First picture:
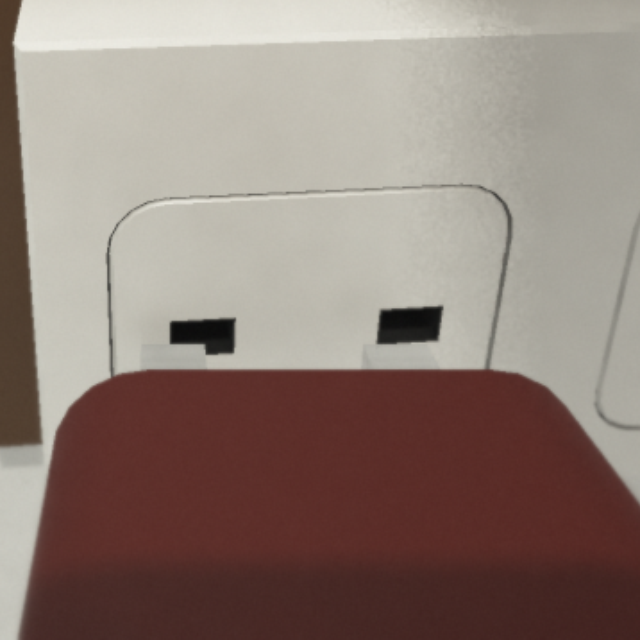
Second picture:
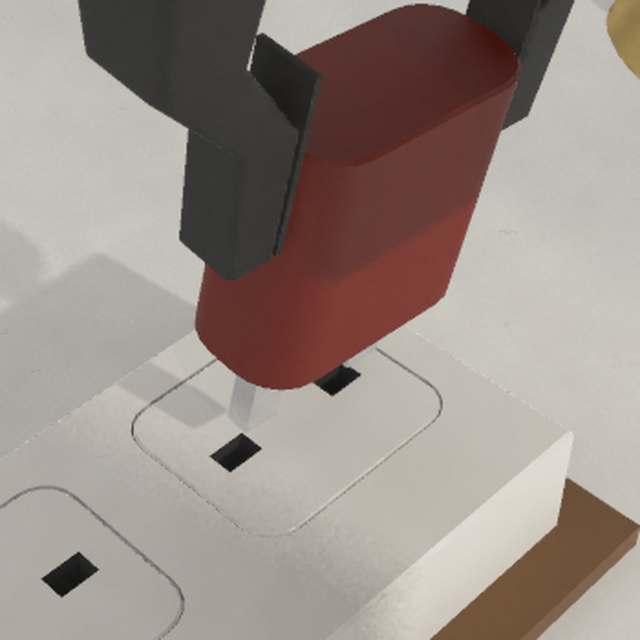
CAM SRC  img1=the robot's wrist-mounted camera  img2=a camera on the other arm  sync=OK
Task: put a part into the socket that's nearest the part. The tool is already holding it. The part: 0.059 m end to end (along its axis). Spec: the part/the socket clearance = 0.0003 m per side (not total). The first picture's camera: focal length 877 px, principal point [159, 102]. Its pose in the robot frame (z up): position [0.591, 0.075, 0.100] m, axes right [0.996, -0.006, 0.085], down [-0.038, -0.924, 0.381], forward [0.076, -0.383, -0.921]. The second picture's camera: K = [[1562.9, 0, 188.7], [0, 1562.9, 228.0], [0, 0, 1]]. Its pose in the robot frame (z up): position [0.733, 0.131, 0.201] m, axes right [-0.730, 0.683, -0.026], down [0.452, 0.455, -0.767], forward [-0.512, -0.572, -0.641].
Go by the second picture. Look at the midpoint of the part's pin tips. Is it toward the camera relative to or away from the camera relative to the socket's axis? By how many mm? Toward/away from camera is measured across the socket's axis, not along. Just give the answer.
Away, 2.7 mm
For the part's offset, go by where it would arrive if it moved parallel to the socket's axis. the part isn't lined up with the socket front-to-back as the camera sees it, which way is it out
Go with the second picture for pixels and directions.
back, away from the camera
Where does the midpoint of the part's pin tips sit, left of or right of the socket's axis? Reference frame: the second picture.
Right
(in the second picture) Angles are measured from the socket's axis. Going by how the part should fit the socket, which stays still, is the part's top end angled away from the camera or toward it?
The top end is angled 1.9 degrees toward the camera.
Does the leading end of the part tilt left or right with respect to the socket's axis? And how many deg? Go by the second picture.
Left, 9.1°
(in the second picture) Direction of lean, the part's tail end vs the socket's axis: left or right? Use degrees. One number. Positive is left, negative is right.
-9.1
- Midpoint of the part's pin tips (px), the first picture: [282, 359]
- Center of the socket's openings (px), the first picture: [307, 331]
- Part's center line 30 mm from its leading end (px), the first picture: [343, 599]
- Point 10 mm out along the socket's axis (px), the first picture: [332, 397]
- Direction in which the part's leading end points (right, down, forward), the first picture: [0.00, -0.25, 0.97]
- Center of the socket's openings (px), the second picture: [287, 414]
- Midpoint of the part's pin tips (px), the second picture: [302, 384]
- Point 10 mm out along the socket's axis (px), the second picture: [288, 367]
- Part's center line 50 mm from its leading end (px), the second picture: [370, 130]
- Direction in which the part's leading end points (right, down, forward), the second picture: [-0.13, 0.73, 0.67]
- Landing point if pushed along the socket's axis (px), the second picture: [301, 402]
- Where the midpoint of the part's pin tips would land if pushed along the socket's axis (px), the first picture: [274, 335]
